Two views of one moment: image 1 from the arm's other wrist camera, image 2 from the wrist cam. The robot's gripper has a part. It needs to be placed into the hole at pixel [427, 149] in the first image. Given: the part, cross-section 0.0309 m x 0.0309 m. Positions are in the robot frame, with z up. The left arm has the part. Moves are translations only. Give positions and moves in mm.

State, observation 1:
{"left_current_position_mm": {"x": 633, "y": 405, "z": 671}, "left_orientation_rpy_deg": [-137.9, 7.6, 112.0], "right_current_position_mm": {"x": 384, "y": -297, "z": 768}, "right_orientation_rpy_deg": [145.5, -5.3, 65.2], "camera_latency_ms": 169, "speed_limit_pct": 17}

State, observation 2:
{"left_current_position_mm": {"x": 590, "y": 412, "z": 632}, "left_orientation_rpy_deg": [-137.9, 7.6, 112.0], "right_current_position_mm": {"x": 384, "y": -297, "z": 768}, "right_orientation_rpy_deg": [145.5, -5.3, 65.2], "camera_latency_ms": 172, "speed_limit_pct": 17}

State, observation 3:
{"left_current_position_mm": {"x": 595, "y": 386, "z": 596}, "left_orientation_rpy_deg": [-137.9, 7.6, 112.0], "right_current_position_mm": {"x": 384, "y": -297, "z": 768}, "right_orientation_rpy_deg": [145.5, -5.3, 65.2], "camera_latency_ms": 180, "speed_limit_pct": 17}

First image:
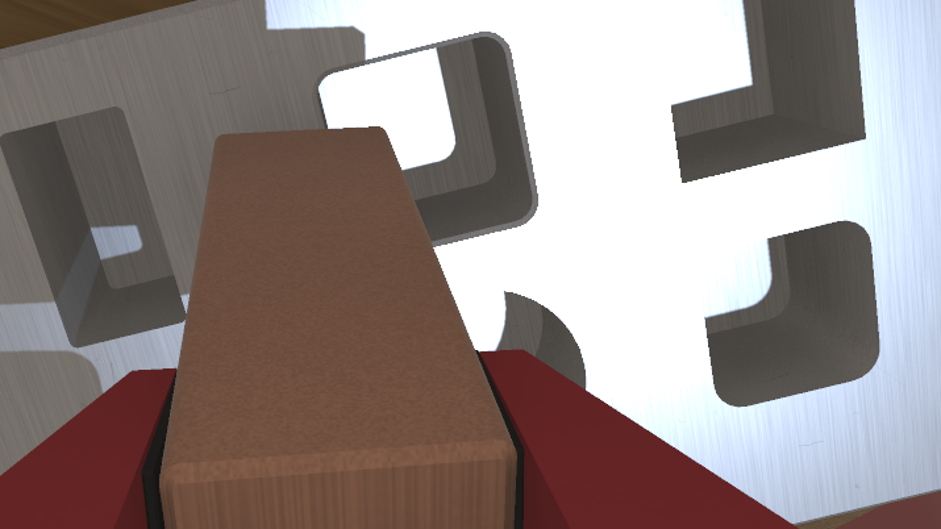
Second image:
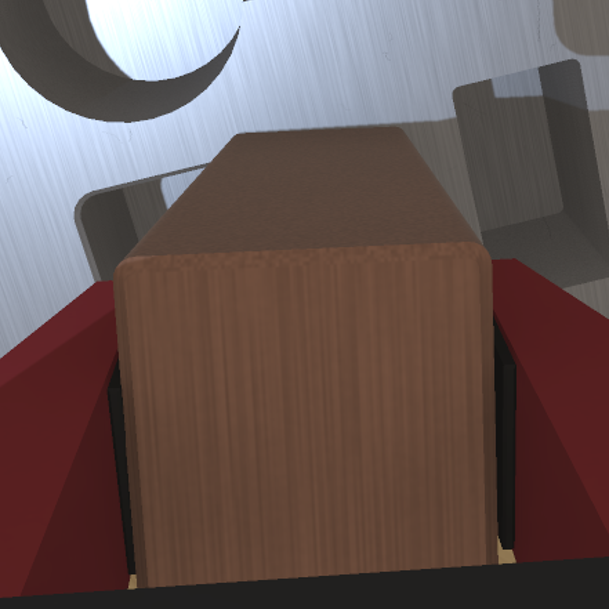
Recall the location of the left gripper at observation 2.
{"x": 590, "y": 412, "z": 632}

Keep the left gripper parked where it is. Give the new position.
{"x": 595, "y": 386, "z": 596}
